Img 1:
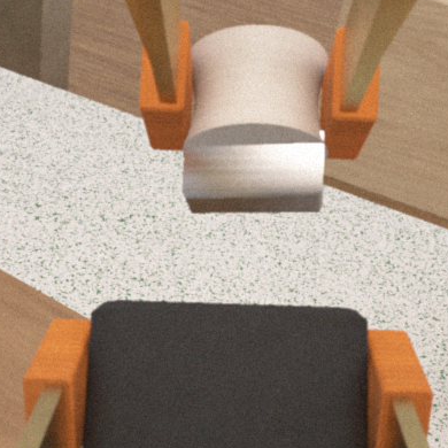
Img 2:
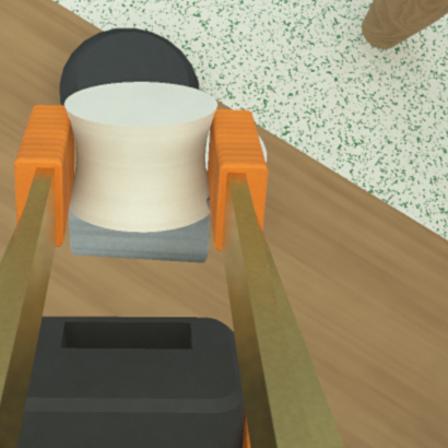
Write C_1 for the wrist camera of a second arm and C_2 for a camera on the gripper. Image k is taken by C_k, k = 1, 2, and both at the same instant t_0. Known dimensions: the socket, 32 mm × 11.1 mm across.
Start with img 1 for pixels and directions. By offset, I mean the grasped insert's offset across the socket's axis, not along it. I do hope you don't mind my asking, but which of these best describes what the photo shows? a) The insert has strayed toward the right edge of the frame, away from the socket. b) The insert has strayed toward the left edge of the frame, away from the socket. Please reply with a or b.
a

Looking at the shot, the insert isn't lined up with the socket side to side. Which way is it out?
Right

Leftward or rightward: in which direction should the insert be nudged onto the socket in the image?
Leftward

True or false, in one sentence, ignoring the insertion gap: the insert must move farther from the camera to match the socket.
True, it must move farther from the camera.

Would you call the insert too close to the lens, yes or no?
Yes
